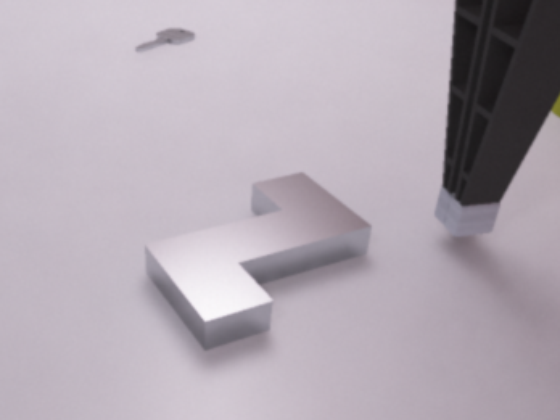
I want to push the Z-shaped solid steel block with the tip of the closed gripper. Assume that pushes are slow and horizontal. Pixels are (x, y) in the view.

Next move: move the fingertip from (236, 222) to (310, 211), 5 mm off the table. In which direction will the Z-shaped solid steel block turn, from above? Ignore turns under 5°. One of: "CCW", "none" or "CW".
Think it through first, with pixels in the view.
In the view, it goes mostly right.
The center of mass is at (260, 249). Projected to the push's height, it's at (259, 253).
The push's line passes above the center of mass.
Pushing right, above the center of mass, turns it clockwise.
Answer: CW
